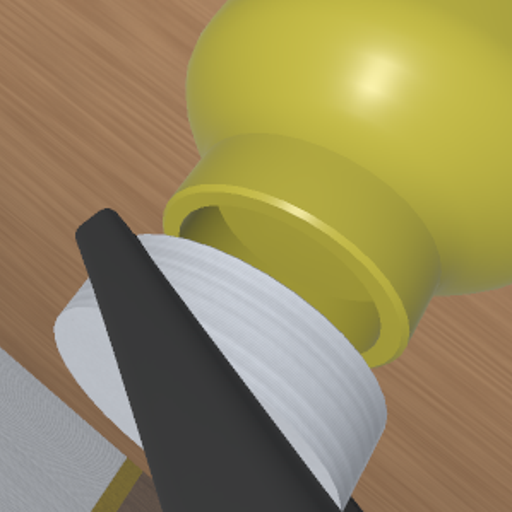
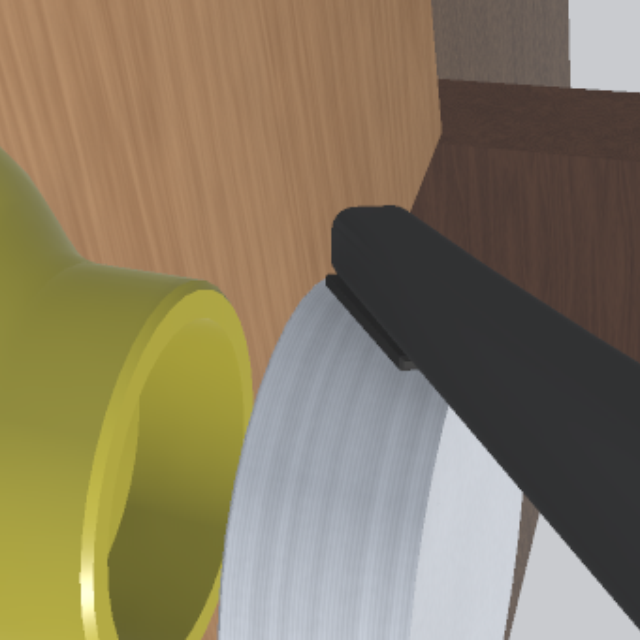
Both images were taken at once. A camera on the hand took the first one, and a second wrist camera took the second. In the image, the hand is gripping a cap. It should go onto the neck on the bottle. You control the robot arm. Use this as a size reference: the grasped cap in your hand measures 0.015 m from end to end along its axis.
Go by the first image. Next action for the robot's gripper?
It's lined up and straight, so slide it straight on.
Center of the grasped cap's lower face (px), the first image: x=233, y=341
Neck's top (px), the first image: x=272, y=282
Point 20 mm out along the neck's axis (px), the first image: x=211, y=376
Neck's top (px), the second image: x=182, y=489
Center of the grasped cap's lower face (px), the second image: x=308, y=518
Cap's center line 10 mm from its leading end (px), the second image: x=413, y=543
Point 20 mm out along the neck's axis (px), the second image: x=382, y=536
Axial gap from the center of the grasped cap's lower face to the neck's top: 1.28 cm
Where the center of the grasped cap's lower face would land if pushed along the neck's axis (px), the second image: x=183, y=488
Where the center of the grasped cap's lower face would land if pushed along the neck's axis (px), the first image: x=271, y=282
